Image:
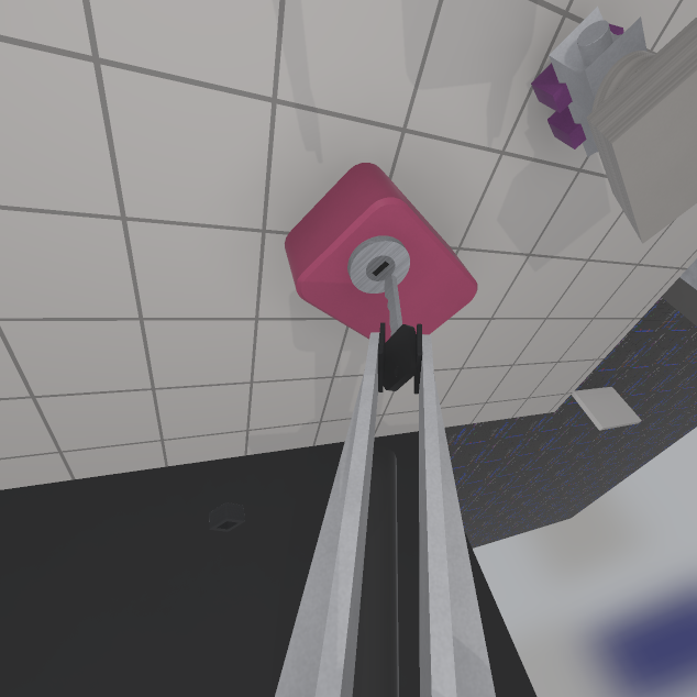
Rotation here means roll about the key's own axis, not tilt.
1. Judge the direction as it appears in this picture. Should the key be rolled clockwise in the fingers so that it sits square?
no
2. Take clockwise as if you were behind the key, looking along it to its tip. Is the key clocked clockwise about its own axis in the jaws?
yes
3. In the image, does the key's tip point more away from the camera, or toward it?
away
